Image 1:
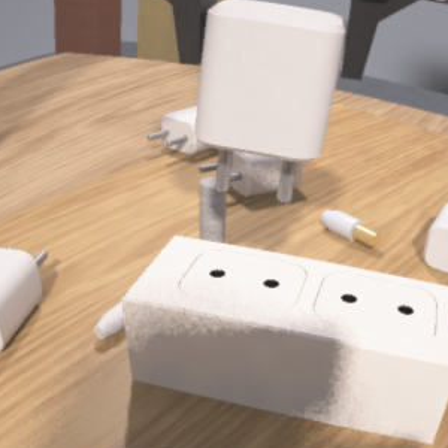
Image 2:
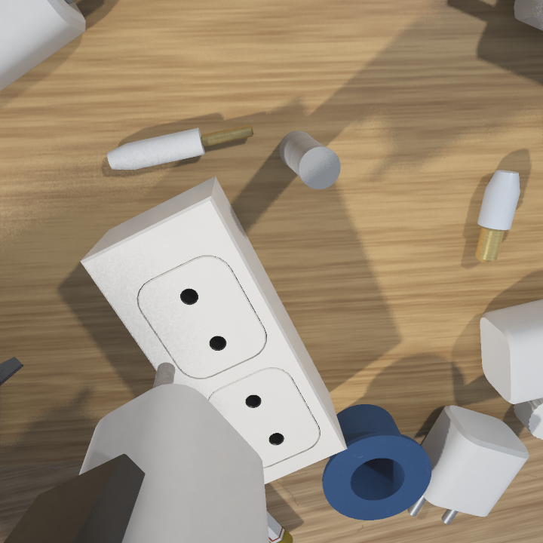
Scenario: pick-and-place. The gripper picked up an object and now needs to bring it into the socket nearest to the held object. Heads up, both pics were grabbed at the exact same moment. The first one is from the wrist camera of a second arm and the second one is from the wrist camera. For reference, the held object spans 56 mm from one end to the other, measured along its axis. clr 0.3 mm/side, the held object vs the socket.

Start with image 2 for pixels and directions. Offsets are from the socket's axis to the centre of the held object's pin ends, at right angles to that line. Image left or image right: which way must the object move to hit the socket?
Image right
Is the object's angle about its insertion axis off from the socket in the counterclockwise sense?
Yes.
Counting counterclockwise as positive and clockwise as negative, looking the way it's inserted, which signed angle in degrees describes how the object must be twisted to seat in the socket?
-7°
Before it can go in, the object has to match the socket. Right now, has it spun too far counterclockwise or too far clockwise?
counterclockwise
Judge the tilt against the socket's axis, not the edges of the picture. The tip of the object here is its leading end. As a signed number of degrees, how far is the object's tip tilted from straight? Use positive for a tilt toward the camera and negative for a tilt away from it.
+5°
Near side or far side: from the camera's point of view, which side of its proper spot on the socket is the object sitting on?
Far side
